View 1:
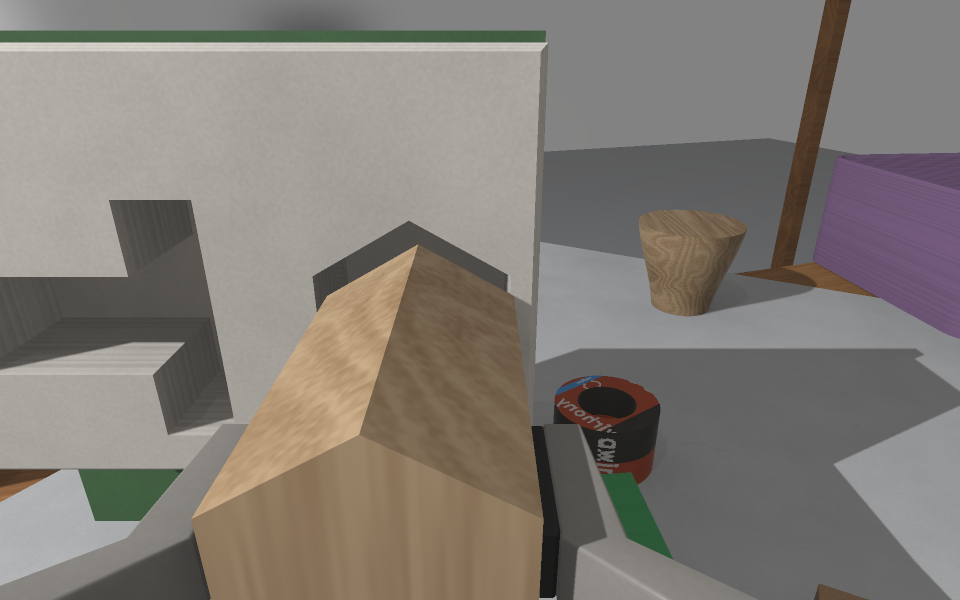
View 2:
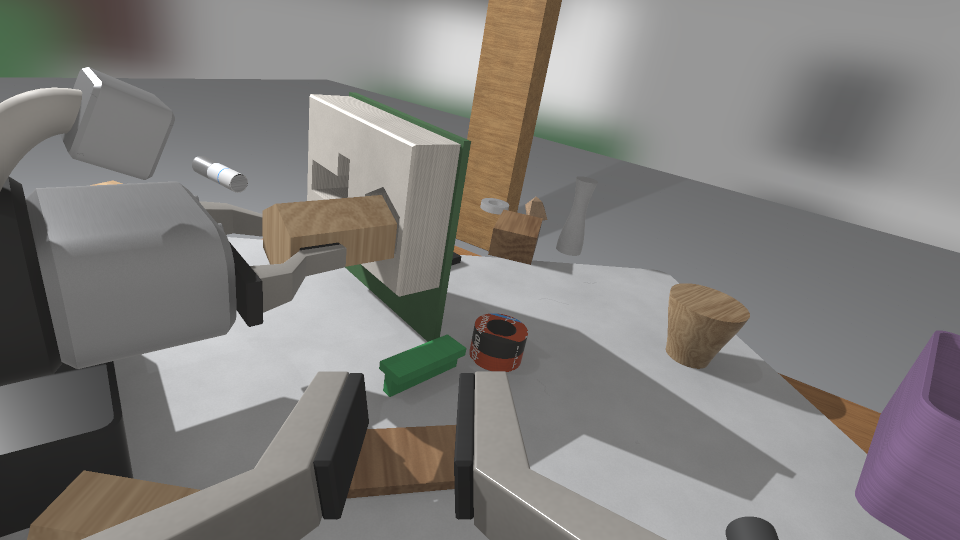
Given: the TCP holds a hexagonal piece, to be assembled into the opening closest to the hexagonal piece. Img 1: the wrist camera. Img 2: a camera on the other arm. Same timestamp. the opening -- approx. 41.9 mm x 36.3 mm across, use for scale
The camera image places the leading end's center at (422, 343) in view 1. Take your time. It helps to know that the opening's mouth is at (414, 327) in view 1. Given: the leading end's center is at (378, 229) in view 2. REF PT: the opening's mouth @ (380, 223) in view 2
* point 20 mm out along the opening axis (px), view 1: (401, 382)
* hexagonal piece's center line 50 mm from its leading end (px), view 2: (288, 241)
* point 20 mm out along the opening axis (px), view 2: (346, 227)
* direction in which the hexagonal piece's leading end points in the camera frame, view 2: [0.75, -0.17, 0.64]
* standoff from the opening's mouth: 1.6 mm
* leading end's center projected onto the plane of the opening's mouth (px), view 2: (381, 228)
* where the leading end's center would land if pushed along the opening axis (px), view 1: (423, 340)

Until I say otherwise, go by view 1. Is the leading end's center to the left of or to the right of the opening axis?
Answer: right

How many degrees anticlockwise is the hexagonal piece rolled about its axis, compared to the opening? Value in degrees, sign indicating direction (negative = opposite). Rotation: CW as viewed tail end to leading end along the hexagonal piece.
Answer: 0

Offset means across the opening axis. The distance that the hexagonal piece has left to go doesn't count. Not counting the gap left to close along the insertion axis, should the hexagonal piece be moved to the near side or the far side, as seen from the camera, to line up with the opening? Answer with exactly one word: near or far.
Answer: near

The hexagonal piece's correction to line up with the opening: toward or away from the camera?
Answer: Toward
